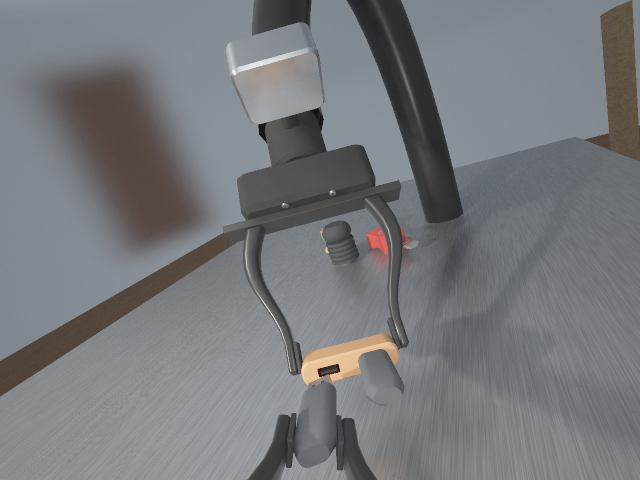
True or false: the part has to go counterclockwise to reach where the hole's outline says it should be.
False.
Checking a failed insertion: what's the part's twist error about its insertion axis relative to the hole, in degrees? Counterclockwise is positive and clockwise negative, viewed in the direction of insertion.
11.4°
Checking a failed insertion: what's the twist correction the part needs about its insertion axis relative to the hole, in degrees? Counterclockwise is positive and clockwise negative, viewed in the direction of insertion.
-11.4°
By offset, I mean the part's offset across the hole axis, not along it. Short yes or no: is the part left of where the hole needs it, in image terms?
Yes
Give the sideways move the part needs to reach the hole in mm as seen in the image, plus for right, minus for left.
+5 mm
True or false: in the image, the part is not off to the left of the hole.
False
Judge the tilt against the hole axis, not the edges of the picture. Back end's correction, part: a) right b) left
a
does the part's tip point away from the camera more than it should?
no
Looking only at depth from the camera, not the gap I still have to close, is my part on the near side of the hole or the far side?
It's on the far side.
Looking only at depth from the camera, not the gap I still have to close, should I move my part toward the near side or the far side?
Toward the near side.
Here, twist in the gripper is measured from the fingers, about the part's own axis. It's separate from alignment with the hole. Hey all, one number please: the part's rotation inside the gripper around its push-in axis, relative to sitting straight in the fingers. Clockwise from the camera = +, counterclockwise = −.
-28.8°
